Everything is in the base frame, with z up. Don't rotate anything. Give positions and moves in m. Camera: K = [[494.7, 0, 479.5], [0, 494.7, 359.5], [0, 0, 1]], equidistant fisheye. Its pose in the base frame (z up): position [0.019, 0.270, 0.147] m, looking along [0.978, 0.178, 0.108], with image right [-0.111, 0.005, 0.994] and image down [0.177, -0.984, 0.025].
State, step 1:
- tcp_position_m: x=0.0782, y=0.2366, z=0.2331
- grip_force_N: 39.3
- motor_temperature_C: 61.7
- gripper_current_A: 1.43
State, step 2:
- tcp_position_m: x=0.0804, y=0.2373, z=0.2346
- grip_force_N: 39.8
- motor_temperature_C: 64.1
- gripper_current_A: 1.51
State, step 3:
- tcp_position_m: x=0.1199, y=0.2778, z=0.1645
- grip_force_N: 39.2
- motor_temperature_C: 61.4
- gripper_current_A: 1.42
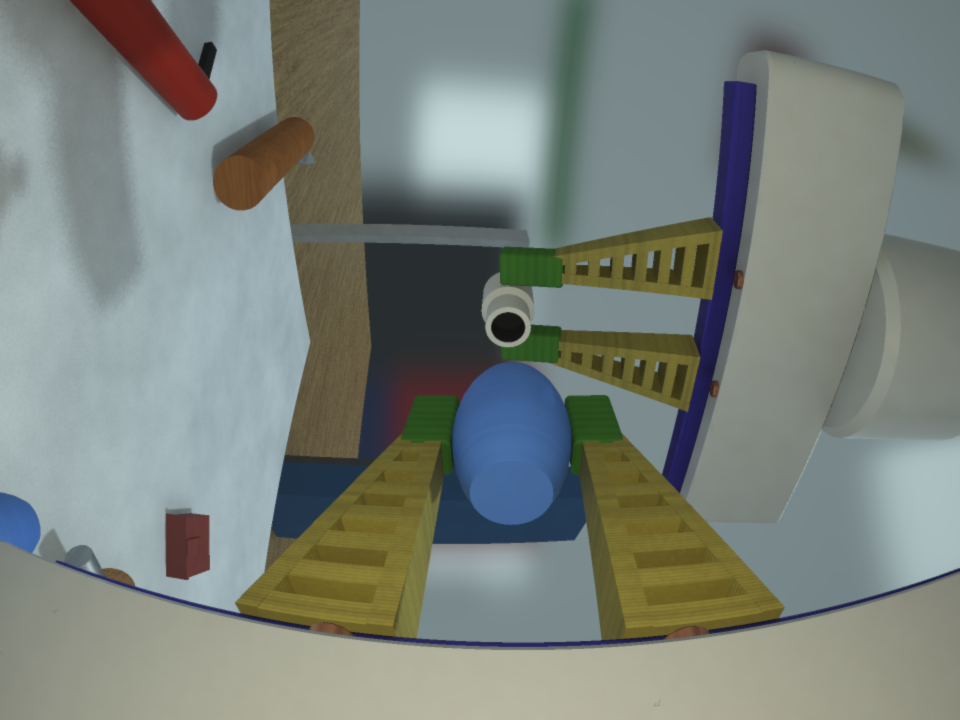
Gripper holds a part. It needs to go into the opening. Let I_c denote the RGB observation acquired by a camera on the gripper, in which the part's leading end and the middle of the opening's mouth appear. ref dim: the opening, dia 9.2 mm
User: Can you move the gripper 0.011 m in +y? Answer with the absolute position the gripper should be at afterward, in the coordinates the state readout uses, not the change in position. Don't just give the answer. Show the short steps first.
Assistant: Now at x=0.1199, y=0.2778, z=0.1645
Move by x=0.0000, y=0.0110, z=0.0000
x: 0.1199 + 0.0000 = 0.1199
y: 0.2778 + 0.0110 = 0.2888
z: 0.1645 + 0.0000 = 0.1645
Answer: x=0.1199, y=0.2888, z=0.1645
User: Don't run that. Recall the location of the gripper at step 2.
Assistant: x=0.0804, y=0.2373, z=0.2346
